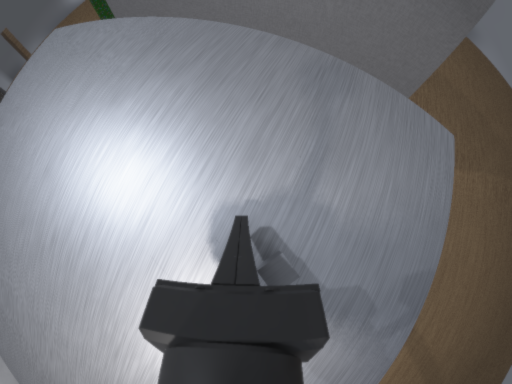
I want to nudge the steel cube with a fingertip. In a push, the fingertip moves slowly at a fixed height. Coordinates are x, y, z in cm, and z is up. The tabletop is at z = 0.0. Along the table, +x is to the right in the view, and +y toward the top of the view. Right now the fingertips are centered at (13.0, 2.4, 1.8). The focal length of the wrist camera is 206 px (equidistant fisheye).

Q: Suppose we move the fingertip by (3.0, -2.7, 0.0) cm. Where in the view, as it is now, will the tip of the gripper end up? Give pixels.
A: (280, 257)

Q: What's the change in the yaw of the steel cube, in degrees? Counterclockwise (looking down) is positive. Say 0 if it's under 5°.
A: -20
